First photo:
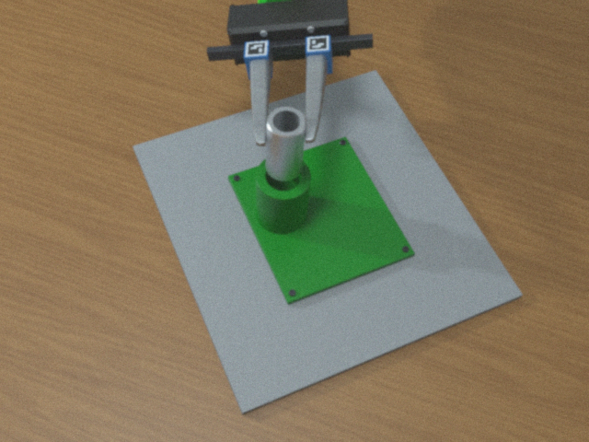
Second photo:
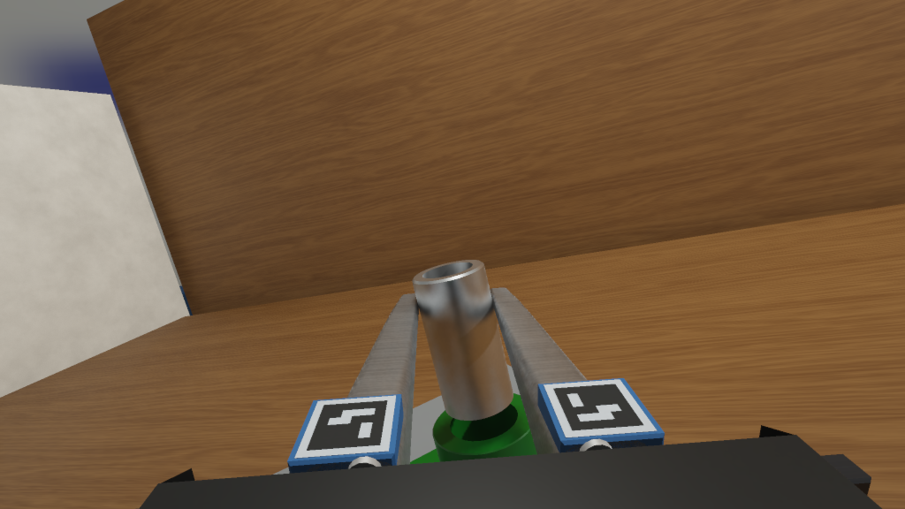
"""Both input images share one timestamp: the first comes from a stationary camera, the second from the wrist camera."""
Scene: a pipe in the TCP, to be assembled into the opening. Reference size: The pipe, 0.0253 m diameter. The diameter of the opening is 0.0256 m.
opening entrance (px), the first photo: (283,175)
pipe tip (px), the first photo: (283,165)
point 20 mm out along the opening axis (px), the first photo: (284,159)
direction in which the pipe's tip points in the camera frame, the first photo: [-0.05, 0.52, 0.85]
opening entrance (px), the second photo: (483,419)
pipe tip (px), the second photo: (478,399)
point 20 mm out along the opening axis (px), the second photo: (471,370)
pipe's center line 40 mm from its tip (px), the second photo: (453,296)
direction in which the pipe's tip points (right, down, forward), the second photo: [0.23, 0.96, 0.18]
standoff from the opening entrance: 9.1 mm
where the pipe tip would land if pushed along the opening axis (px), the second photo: (484,422)
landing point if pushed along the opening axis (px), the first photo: (283,173)

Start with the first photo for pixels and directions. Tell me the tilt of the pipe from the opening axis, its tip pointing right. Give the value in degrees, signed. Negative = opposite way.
0.0

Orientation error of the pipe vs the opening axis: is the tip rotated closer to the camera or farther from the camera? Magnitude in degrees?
0.0 deg

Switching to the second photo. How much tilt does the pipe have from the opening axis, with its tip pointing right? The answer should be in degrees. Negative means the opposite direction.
0.0
